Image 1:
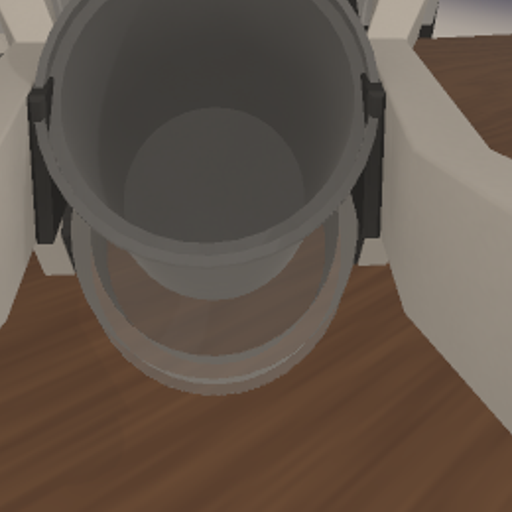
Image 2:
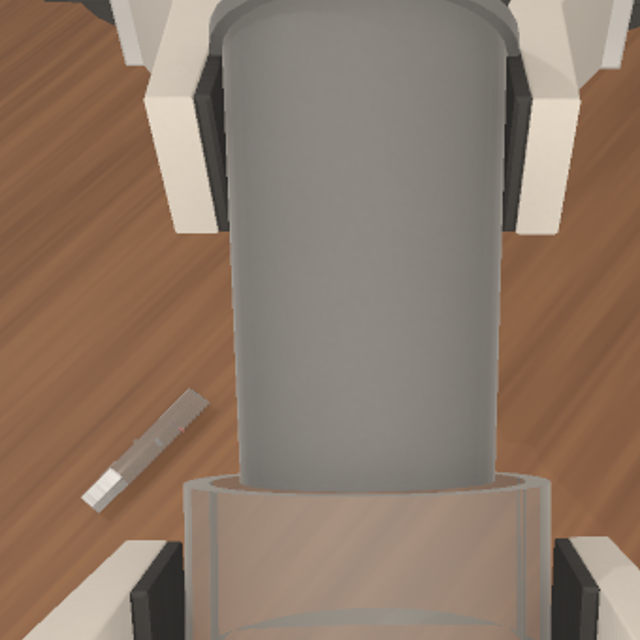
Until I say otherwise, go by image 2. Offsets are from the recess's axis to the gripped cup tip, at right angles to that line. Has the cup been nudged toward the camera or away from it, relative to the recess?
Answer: Toward it
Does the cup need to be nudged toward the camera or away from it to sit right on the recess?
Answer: Away from it
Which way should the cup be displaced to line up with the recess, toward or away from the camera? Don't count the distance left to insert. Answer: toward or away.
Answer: away
